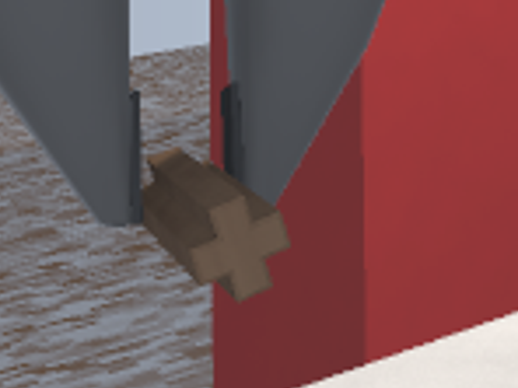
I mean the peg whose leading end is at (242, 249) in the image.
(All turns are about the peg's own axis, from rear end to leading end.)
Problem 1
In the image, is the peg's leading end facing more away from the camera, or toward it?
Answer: Toward
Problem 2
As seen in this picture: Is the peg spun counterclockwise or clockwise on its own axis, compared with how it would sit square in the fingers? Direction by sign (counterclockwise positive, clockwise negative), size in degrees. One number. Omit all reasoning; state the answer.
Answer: 16.9
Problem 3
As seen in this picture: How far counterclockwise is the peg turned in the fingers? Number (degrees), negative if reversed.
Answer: 16.9
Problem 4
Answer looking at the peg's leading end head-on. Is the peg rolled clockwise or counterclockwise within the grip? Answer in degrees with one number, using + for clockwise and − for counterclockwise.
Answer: -16.9
